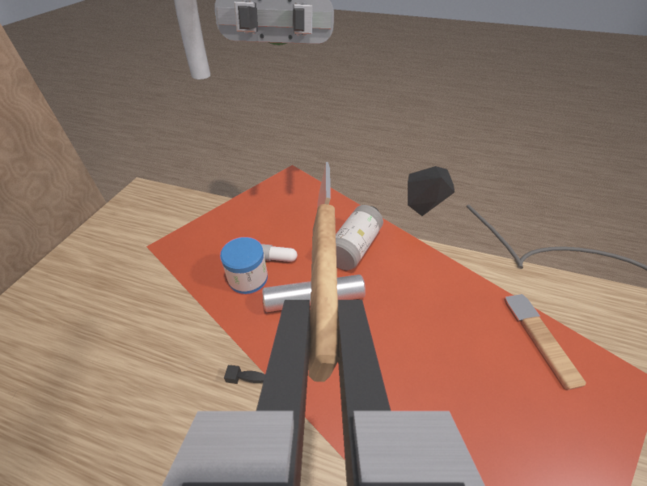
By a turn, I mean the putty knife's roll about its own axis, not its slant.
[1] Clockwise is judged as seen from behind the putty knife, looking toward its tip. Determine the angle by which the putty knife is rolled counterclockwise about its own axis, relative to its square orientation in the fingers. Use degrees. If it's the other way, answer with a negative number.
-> -11
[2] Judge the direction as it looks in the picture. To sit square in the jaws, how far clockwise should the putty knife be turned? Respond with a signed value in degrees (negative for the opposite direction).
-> -11
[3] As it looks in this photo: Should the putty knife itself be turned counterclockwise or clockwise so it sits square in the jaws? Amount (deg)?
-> counterclockwise, 11 deg
